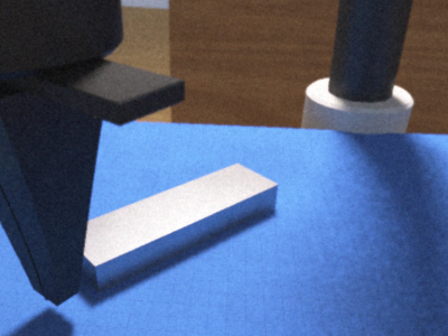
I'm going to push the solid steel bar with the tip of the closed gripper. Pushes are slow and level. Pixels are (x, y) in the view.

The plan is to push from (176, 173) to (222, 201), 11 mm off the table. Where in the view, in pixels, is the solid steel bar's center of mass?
(178, 218)

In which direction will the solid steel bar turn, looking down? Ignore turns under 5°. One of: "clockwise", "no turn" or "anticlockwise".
clockwise
